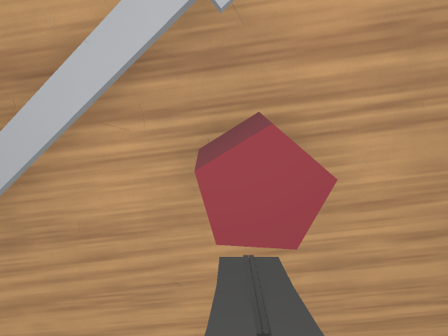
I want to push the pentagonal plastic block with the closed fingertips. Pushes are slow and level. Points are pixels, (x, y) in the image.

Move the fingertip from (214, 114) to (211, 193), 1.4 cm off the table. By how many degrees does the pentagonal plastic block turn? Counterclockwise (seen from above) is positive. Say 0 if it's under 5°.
43

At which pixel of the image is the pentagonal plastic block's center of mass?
(257, 181)
